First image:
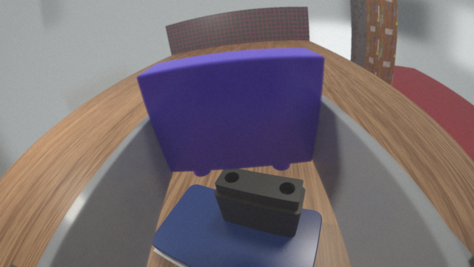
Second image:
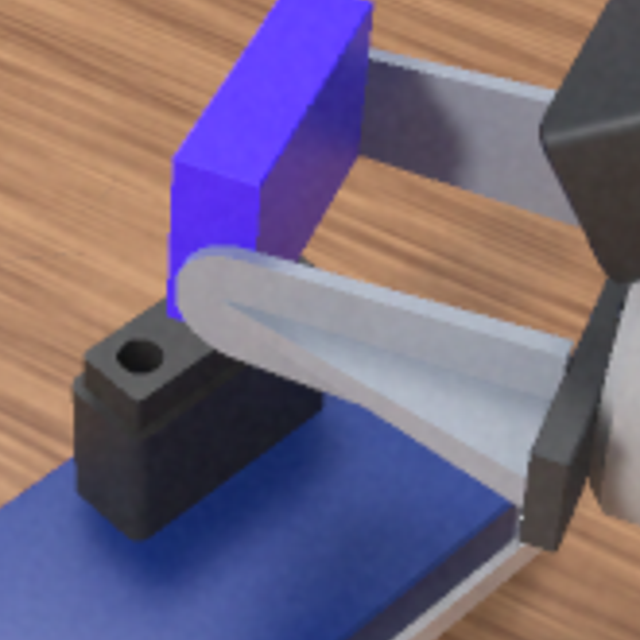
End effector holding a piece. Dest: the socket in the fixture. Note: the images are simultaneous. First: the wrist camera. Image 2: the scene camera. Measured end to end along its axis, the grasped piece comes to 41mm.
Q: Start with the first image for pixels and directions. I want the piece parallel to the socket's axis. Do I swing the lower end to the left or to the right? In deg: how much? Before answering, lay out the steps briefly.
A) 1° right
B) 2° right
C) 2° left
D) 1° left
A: Lower end at (241, 168)
30 mm back along its center line: (232, 93)
If it were straight, that would be at (229, 93)
The difference has a component of 3.2 px to the right
At about 3.46 px/mm, that's 3.2 / 3.46 = 0.9 mm
Its top leans asin(0.9 / 30) = 2° that way, so its lower end points to the left
=> B
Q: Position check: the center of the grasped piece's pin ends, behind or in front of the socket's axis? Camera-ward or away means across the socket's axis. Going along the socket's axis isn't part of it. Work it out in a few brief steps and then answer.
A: The first image: lower end at (241, 168), socket at (258, 182)
The second image: lower end at (263, 264), socket at (203, 312)
Let g be the gap along the axis, d the offset away from the first image's camera, and s the offset to the right in the first image
s ≈ -6.6 mm
In the first image it looks 5.8 mm out along the axis: 0.66 g + 0.75 d + 0.04 s = 5.8
In the second image it looks 9.6 mm across the axis (right is positive): -0.93 d + 0.36 s = 9.6
Solving: g = 23.8 mm, d = -12.9 mm
=> in front
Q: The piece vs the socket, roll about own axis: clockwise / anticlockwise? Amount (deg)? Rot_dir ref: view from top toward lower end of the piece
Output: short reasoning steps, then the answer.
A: Across its lower end, its midline runs from (194, 171) to (289, 164)
Matched to the socket, that would run from (200, 159) to (289, 178)
So it's rolled about 23° anticlockwise
=> 23° anticlockwise
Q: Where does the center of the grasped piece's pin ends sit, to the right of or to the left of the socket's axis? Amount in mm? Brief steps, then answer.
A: Lower end at (241, 168), socket at (258, 182)
Gap along the axis ≈ 23.7 mm
Pushed straight in, it lands at (247, 204)
Its miss has a component of 13.6 px to the left
Scale that way ≈ 2.05 px/mm
Offset = 13.6 / 2.05 = 6.6 mm
=> 6.6 mm left
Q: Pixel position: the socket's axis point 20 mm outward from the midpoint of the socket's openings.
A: (256, 153)
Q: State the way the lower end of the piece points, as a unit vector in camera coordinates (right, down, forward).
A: [0.10, 0.83, 0.55]
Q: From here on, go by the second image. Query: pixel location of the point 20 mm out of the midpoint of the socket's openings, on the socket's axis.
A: (205, 232)
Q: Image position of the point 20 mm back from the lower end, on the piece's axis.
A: (269, 176)
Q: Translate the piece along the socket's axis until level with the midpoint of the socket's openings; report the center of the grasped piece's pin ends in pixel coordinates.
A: (259, 360)
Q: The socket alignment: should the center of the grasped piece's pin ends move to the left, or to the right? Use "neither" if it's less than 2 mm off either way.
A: left
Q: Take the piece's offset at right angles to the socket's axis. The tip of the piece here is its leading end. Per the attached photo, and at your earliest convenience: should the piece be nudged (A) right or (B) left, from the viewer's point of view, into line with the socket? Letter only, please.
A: B
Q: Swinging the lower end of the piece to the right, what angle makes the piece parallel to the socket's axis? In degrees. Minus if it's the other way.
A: 1
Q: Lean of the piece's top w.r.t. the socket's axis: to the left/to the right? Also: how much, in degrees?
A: 1° right
